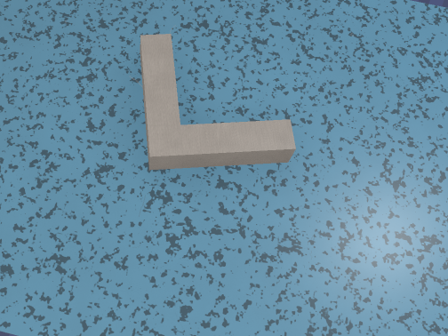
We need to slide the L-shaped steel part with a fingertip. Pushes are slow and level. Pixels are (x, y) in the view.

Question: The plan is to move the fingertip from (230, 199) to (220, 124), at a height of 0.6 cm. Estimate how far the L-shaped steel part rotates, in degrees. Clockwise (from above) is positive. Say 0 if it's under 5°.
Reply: -26
